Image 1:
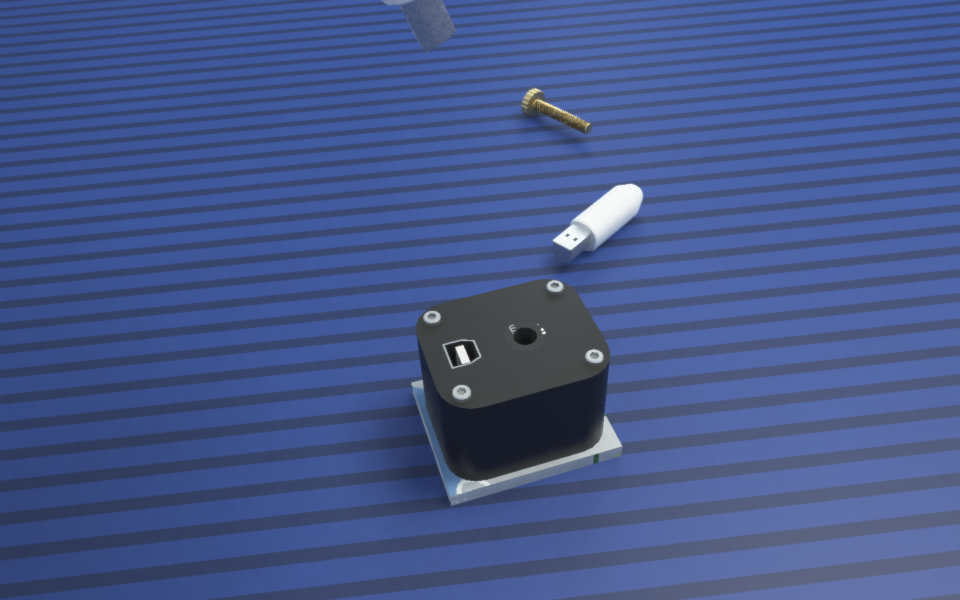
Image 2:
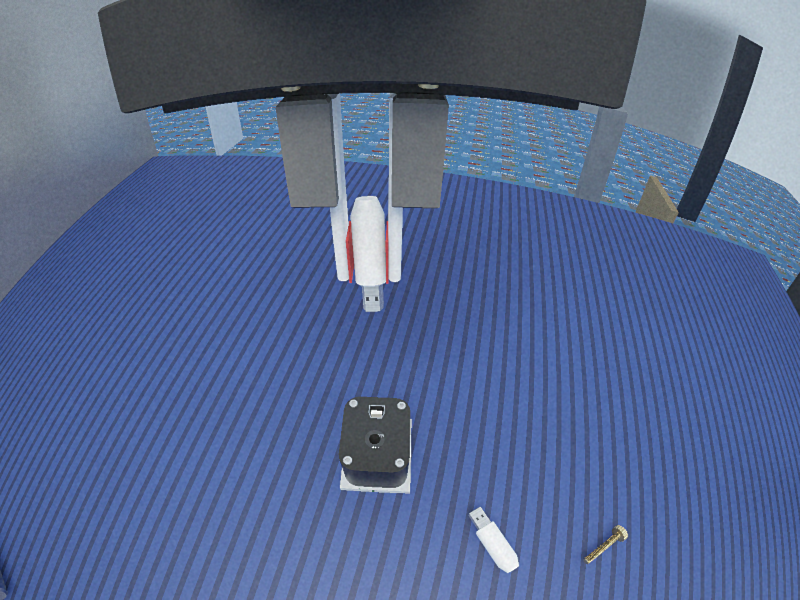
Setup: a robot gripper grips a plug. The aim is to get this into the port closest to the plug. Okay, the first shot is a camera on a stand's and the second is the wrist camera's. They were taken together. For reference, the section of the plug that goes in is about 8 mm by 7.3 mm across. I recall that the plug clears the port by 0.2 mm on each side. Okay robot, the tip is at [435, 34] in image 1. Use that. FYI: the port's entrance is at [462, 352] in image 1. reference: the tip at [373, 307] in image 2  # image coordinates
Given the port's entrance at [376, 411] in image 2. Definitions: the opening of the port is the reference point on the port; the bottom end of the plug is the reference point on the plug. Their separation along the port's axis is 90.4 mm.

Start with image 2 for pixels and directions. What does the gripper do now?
Tilt the plug's upper end 20° towards the camera, pivoting on its tip. Shift the plug 1.1 mm left. Then guide it straight in.
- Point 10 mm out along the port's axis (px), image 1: [460, 326]
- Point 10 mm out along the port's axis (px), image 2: [376, 403]
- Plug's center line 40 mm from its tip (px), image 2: [367, 209]
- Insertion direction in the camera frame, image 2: [-0.02, 0.68, 0.73]
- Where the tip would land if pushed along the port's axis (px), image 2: [378, 411]
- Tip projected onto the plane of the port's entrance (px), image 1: [461, 349]
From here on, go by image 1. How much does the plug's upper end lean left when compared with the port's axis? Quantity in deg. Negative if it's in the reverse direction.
18
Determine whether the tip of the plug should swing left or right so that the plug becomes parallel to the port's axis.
Left
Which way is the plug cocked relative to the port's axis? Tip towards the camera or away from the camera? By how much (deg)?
Away, 8°
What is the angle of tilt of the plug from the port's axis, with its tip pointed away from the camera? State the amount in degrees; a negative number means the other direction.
8
